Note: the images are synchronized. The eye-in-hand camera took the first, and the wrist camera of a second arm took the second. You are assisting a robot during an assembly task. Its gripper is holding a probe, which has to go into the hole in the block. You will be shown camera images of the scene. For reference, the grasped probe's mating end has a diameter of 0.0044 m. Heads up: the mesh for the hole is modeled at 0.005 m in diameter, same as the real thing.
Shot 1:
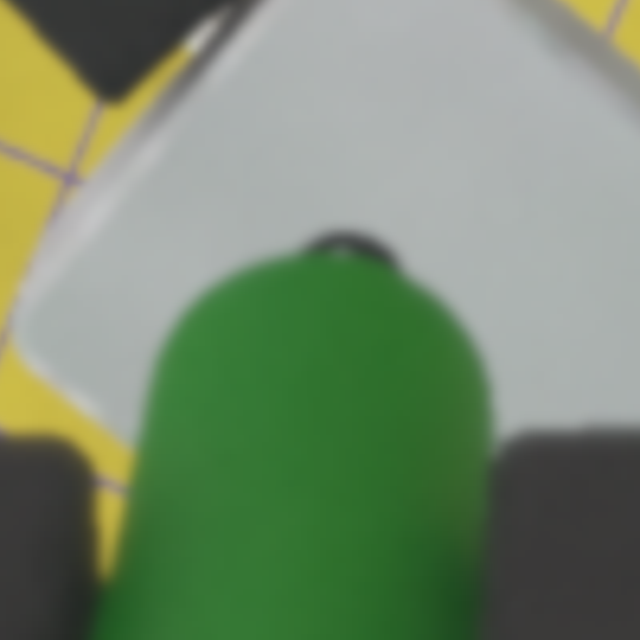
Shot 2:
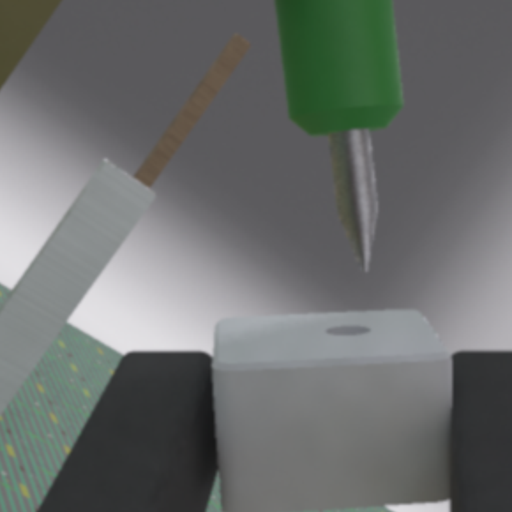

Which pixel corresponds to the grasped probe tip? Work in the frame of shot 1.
(340, 256)

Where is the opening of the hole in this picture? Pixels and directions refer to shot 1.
(345, 292)

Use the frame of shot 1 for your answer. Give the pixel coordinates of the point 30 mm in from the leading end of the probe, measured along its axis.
(302, 566)

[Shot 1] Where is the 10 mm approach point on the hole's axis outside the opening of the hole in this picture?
(342, 344)

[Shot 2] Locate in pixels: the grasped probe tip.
(364, 271)

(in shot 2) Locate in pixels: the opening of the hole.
(347, 330)

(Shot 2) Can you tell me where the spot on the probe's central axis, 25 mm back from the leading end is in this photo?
(337, 32)

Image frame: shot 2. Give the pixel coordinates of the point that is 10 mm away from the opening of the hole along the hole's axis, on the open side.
(344, 240)

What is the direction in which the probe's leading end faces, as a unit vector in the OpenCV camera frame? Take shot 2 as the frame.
[0.11, 0.98, 0.16]

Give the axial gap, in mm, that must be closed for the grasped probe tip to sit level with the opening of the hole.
6.8 mm

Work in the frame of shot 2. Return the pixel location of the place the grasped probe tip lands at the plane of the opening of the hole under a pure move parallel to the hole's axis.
(366, 333)

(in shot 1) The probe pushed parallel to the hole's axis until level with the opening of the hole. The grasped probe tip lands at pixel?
(343, 223)

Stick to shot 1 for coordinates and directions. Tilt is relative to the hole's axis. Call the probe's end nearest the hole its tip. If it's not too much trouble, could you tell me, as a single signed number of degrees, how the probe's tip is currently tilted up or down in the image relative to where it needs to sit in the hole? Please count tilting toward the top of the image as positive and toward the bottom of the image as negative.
+8°

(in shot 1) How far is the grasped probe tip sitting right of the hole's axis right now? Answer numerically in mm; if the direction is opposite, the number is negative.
-0.1

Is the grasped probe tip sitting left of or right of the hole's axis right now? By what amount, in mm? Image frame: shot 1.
left, 0.1 mm

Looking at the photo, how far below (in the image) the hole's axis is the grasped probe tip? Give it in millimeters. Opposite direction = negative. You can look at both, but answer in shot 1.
-2.8

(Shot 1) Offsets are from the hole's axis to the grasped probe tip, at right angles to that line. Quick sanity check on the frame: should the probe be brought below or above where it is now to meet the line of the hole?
Below

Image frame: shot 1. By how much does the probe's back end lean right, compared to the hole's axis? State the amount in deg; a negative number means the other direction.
-2

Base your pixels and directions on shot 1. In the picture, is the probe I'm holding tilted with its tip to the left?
No
